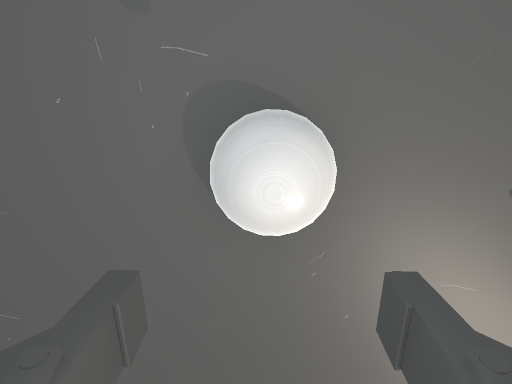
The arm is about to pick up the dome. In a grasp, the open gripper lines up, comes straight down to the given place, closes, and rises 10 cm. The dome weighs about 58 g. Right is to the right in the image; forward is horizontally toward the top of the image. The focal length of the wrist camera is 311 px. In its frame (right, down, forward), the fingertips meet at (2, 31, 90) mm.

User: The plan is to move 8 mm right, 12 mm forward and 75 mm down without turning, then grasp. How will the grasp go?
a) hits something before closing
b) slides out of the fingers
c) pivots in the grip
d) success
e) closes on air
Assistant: b

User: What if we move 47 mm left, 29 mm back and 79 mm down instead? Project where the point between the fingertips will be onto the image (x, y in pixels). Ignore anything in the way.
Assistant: (177, 250)

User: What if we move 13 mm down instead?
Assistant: (261, 274)
